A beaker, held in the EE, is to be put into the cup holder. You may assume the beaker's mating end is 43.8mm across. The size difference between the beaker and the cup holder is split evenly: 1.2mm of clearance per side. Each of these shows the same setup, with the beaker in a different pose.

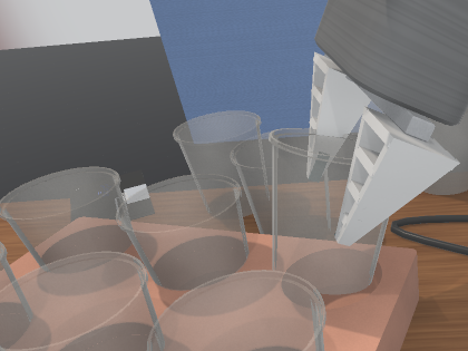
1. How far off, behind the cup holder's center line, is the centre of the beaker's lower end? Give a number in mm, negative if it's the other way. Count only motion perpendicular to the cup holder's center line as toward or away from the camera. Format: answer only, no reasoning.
-5.5
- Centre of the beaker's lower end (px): [323, 271]
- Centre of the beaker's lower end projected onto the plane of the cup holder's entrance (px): [325, 284]

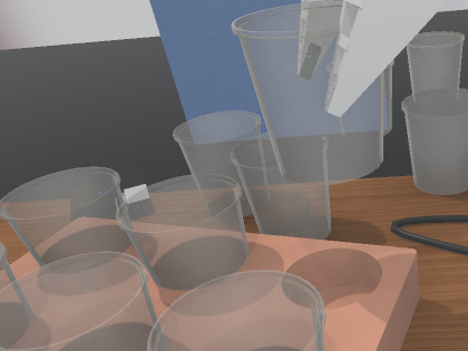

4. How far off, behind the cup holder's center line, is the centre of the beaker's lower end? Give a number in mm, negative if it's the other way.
11.9
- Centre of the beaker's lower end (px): [331, 161]
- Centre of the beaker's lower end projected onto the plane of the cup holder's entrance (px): [346, 259]
